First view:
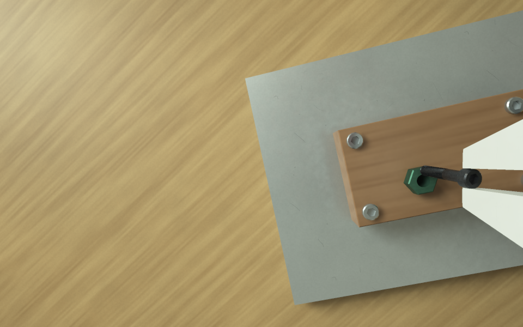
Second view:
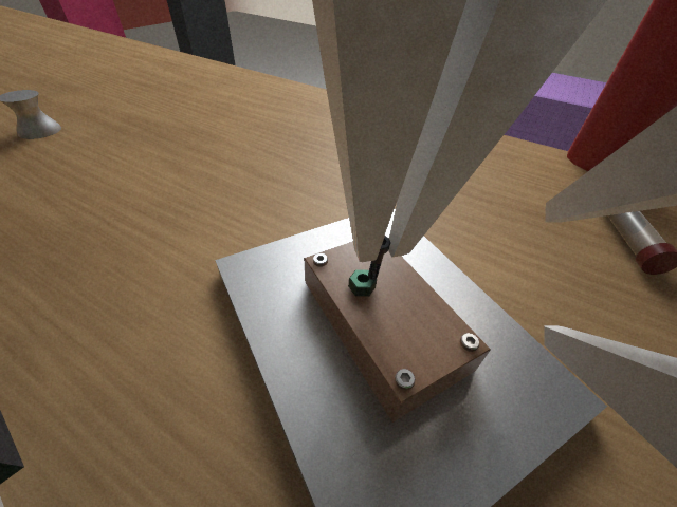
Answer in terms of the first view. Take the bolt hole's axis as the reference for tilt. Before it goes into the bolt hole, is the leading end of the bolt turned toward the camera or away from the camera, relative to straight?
toward
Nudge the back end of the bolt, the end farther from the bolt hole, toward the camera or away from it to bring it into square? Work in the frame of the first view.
Toward the camera
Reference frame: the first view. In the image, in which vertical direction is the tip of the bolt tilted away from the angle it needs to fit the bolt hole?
Up
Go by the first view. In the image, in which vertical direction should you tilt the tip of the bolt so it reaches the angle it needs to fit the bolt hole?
Down
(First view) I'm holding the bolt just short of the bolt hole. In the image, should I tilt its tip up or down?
Down
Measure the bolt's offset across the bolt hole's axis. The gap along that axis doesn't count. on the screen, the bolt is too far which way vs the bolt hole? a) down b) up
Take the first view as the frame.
b
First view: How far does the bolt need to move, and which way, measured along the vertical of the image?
4 mm toward the bottom
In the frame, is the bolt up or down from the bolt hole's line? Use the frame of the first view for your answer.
It's up from the line in the frame.
